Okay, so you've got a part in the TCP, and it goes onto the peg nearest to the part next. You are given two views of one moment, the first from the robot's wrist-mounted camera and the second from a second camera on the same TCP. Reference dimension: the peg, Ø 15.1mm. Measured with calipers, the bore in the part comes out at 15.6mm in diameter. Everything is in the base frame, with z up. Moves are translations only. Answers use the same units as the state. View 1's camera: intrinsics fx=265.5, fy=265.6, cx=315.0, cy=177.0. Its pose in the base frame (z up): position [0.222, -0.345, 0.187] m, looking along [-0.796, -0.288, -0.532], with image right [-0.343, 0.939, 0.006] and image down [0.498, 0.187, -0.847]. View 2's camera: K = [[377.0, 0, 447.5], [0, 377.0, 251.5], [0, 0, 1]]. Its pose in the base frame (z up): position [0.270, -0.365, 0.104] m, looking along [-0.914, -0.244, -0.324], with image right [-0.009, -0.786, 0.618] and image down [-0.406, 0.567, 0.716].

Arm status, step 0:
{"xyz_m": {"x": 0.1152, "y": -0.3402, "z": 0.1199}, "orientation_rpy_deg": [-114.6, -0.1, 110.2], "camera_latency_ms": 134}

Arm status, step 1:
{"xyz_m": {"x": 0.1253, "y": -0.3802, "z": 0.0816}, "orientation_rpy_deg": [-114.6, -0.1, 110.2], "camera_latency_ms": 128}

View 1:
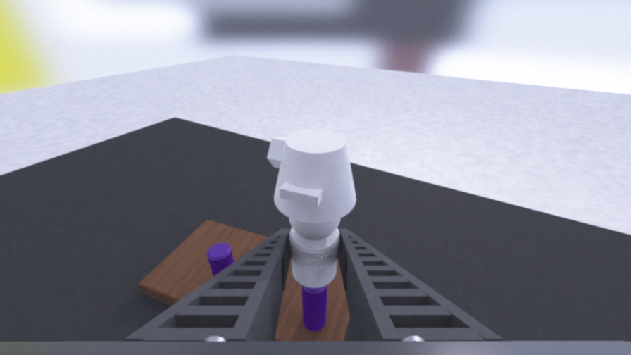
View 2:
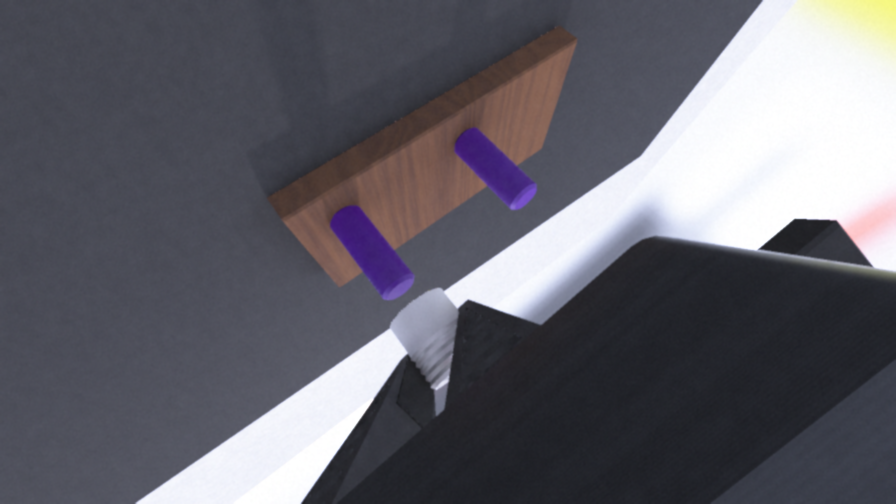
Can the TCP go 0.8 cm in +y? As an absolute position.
{"x": 0.1253, "y": -0.3722, "z": 0.0816}

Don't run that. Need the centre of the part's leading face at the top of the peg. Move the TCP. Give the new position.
{"x": 0.1252, "y": -0.3800, "z": 0.0716}

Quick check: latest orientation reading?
[-114.6, -0.1, 110.2]
